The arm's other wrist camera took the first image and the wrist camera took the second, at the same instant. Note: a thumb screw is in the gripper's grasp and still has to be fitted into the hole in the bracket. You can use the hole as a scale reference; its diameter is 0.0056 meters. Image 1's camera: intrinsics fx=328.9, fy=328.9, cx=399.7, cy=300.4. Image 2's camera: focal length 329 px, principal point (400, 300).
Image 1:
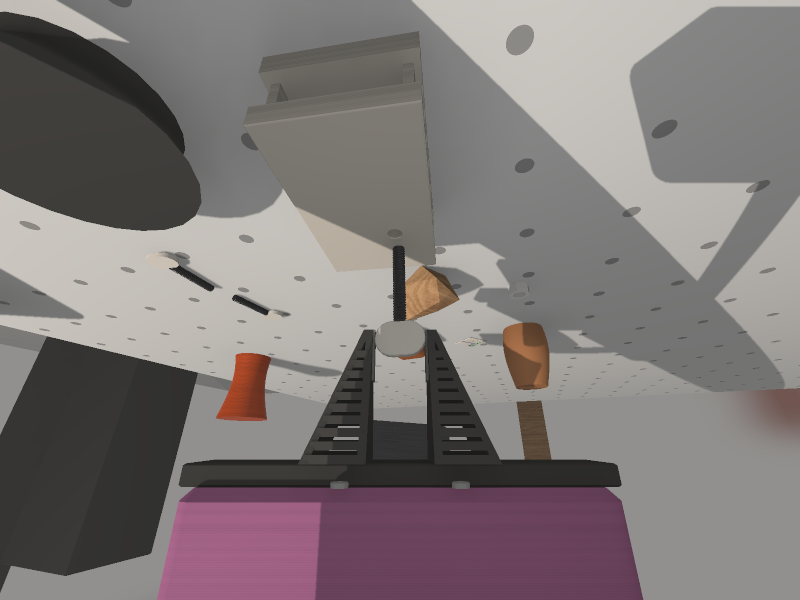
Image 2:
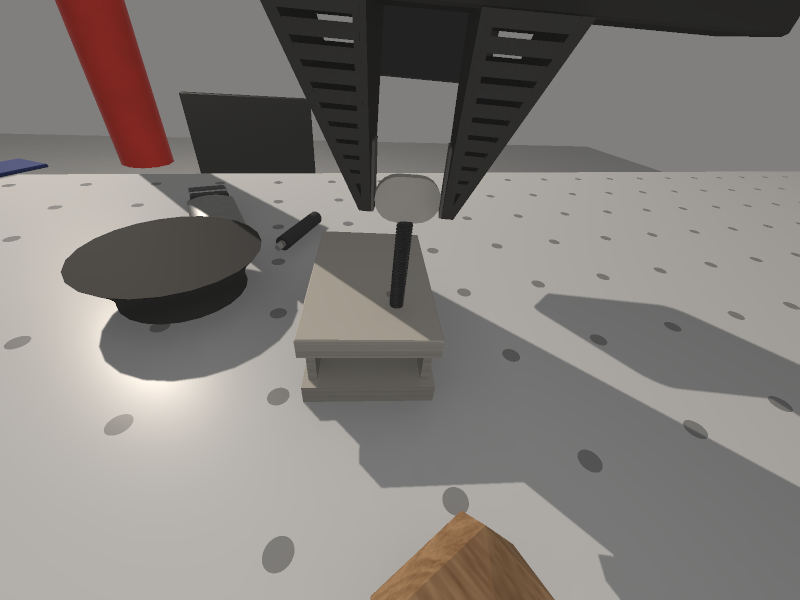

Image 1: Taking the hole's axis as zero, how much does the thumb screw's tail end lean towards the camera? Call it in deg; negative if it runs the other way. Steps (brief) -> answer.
If it were straight, the thumb screw would be seen about 56° from end-on
It's seen about 58° from end-on
Its tail end leans 58 - 56 = 2° further from the camera, so its tip points nearer to the camera
=> -2
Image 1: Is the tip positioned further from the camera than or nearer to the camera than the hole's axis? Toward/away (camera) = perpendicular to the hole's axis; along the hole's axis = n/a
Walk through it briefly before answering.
Image 1: tip at (398, 248), hole at (394, 234)
Image 2: tip at (396, 304), hole at (393, 293)
Let g be the gap along the axis, d the offset away from image 1's camera, and s the offset to the right in image 1
s ≈ 1.5 mm
In image 1 it looks 5.6 mm out along the axis: 0.8 g + 0.59 d = 5.6
In image 2 it looks -3.7 mm out along the axis: 0.82 g - 0.58 d - 0.03 s = -3.7
Solving: g = 1.2 mm, d = 7.9 mm
=> Further
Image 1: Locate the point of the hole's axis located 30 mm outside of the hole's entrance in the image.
(394, 305)
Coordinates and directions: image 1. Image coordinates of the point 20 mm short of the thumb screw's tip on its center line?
(399, 293)
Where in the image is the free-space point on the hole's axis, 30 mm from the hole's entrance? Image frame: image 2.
(400, 215)
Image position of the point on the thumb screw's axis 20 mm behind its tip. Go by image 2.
(401, 254)
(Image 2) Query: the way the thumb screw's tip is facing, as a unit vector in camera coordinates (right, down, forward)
[-0.09, 0.78, 0.62]
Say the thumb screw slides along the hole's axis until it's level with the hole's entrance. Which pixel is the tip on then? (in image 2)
(396, 307)
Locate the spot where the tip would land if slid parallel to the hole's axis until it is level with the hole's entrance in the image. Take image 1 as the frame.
(398, 246)
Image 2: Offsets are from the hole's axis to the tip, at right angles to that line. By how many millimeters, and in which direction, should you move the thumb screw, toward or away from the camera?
8.0 mm away from the camera
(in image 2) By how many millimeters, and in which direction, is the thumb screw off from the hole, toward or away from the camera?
8.0 mm toward the camera
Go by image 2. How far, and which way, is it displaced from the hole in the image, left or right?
1.1 mm right
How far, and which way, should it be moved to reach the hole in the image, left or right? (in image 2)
1.1 mm left
